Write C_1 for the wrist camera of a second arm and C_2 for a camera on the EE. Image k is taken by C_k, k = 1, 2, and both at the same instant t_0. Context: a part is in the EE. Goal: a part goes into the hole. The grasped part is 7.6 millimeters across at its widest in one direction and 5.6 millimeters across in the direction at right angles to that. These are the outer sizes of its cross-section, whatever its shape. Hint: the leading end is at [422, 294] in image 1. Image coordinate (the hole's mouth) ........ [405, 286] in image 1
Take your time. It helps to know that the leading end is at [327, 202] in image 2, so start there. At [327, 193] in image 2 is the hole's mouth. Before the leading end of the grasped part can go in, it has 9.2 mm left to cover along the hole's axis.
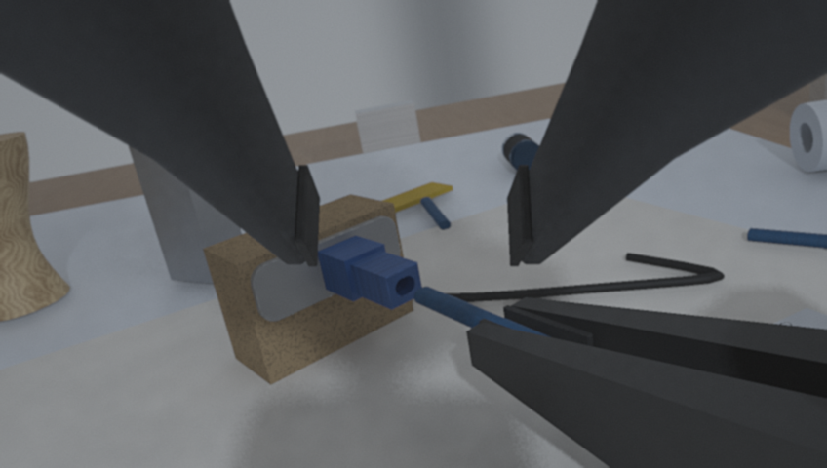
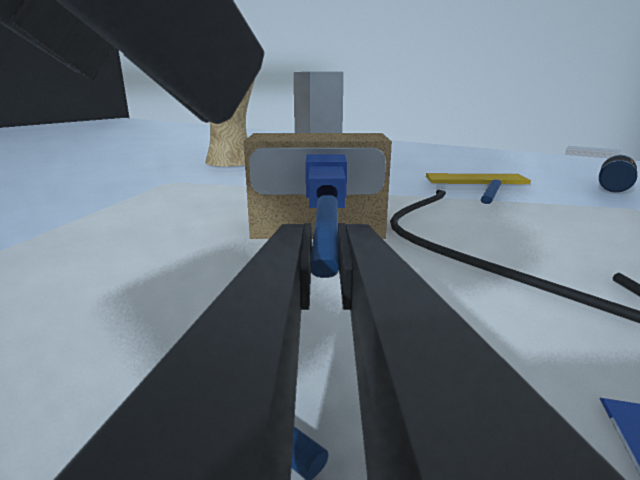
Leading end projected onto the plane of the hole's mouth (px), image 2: [327, 195]
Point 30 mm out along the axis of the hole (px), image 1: [462, 307]
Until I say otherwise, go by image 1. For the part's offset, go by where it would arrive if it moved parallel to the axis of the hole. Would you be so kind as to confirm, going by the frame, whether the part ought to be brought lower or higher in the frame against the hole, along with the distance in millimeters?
Higher, 0.8 mm
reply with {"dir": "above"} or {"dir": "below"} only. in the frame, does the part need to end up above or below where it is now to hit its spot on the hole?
{"dir": "above"}
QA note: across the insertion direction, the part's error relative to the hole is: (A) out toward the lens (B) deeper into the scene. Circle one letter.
B
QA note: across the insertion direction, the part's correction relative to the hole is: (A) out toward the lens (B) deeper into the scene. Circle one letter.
A
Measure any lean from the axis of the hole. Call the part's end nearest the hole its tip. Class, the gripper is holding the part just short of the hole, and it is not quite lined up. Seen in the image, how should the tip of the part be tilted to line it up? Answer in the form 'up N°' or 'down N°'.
down 2°
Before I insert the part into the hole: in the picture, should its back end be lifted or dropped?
Lifted
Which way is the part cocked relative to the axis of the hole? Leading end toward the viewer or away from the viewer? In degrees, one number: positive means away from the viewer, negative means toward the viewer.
1
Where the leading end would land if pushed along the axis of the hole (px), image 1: [406, 288]
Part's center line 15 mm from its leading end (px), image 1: [450, 306]
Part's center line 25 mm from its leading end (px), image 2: [326, 224]
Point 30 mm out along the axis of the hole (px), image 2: [328, 216]
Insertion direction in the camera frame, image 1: [-0.62, -0.16, 0.77]
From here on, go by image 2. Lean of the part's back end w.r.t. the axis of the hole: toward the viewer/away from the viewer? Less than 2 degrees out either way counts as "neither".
neither
